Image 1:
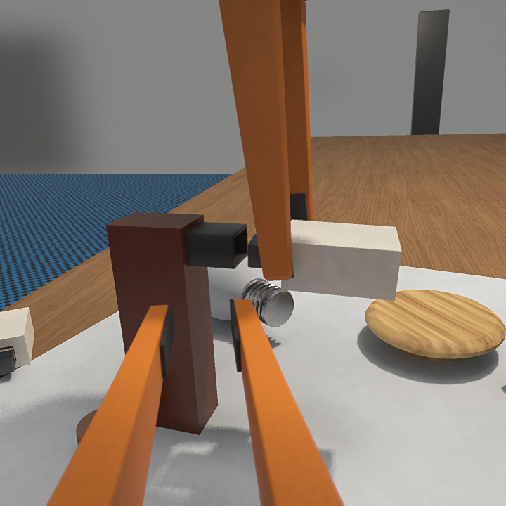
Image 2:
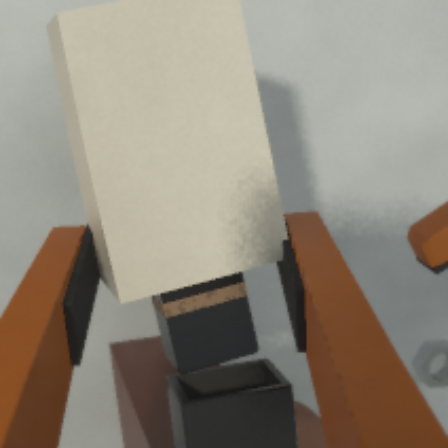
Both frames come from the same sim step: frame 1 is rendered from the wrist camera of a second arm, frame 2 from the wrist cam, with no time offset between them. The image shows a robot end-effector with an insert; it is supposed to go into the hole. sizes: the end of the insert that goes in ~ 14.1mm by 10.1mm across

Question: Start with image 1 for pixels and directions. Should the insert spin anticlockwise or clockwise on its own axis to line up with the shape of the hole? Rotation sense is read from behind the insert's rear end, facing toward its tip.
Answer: clockwise
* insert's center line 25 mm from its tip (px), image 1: [308, 254]
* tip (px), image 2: [212, 356]
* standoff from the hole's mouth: 4 mm
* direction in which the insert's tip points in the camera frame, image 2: [0.20, 0.98, 0.08]
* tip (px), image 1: [250, 250]

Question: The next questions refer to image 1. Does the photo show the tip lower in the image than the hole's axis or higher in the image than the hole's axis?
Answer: lower

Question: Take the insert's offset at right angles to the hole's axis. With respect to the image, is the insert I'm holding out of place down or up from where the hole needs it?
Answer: down

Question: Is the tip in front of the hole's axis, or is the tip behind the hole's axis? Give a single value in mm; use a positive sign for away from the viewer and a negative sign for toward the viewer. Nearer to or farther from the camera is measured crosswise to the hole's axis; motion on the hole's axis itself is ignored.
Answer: 2

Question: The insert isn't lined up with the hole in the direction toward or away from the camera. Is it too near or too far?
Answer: Too far
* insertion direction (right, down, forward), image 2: [0.08, 0.99, 0.10]
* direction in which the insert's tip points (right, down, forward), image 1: [-0.98, -0.08, 0.19]
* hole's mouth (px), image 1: [241, 246]
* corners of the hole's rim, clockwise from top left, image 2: [175, 375], [262, 360], [282, 383], [188, 400]
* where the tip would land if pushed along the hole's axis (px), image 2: [214, 377]

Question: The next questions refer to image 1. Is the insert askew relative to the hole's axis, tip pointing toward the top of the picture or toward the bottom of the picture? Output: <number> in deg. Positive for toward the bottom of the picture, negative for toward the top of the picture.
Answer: -1

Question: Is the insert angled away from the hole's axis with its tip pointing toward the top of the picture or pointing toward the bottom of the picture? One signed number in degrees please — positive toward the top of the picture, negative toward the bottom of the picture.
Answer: 1
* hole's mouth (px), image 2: [227, 379]
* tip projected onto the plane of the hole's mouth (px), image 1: [242, 249]

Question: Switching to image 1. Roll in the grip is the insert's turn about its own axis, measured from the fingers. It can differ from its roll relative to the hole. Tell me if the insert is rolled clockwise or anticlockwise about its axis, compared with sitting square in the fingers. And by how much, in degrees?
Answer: anticlockwise, 15°

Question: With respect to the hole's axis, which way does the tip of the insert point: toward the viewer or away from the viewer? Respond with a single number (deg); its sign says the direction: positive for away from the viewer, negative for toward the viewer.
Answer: -7
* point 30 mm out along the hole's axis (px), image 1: [309, 250]
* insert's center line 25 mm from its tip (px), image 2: [180, 215]
